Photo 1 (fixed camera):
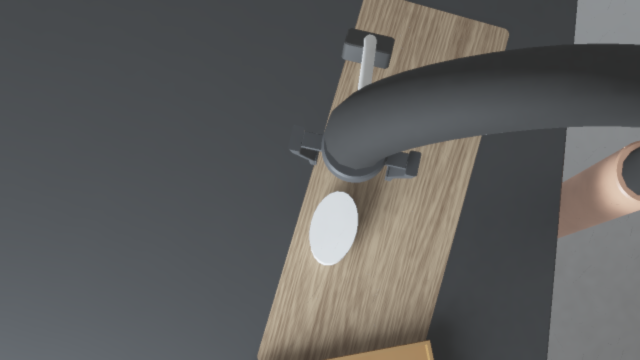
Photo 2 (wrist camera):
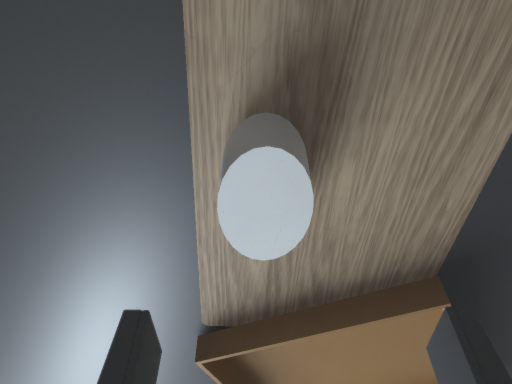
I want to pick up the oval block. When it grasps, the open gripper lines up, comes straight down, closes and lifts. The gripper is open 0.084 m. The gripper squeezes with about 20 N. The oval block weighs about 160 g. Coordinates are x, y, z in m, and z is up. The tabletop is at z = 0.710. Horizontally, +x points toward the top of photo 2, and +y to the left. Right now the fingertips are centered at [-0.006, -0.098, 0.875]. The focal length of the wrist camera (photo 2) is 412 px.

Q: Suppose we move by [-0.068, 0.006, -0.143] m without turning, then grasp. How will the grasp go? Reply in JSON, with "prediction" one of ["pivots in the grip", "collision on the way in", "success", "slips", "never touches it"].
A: {"prediction": "success"}

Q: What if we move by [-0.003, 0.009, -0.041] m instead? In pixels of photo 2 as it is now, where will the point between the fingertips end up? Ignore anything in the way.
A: [262, 236]

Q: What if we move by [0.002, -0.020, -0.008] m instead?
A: [355, 303]

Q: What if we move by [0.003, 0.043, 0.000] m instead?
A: [152, 324]

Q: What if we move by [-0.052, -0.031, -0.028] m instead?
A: [353, 336]

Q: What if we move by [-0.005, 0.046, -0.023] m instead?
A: [157, 278]

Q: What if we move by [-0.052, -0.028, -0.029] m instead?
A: [346, 334]
